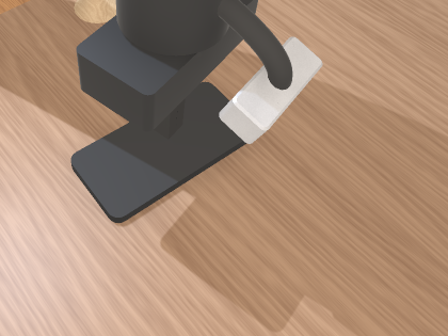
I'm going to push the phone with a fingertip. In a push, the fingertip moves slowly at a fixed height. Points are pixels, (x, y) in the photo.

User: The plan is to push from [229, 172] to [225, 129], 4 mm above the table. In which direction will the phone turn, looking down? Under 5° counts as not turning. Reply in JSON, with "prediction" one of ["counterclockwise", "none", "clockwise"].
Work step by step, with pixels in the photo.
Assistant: In the photo, it goes mostly up.
The center of mass is at [165, 146].
The push's line passes right of the center of mass.
Pushing up, right of the center of mass, turns it counterclockwise.
Answer: {"prediction": "counterclockwise"}
